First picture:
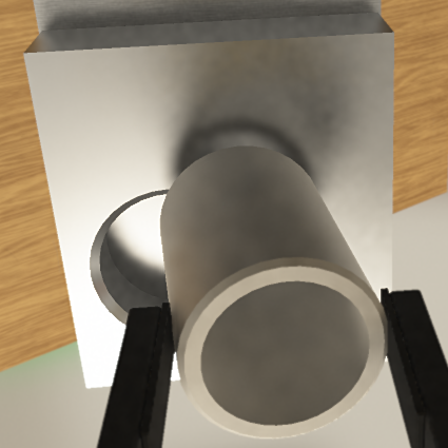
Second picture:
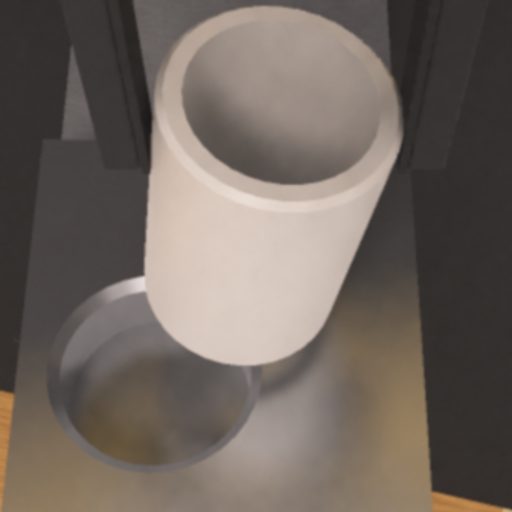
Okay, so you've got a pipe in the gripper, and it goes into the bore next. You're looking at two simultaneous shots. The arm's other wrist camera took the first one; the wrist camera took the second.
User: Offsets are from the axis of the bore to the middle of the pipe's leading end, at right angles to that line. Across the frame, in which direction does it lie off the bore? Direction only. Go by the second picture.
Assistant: right
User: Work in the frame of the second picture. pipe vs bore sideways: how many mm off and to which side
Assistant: 17 mm, right
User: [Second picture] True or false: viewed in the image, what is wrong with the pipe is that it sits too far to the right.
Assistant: True
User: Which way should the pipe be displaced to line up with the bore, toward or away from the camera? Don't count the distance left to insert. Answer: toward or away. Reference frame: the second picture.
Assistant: toward
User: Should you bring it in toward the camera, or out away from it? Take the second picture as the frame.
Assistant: In toward the camera
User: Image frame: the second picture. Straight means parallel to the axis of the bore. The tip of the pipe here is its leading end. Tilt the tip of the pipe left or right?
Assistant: Right
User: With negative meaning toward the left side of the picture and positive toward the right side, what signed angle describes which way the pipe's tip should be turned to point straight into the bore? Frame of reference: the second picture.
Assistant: +6°
